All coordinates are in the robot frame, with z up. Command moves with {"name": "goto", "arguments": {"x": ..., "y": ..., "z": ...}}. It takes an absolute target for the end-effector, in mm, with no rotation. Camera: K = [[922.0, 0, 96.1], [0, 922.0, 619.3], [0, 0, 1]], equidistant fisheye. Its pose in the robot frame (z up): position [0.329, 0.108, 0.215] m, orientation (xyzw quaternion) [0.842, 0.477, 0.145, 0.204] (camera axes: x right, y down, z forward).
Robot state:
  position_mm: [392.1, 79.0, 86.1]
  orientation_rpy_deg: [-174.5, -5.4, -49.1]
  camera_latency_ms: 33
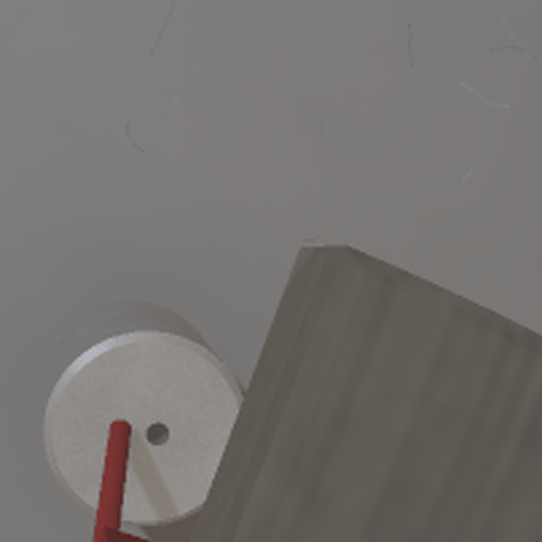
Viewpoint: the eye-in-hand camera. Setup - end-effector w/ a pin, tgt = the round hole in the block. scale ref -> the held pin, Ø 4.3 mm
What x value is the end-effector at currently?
392.1
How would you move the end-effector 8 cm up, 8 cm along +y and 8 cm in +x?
{"name": "goto", "arguments": {"x": 472.1, "y": 159.0, "z": 166.1}}
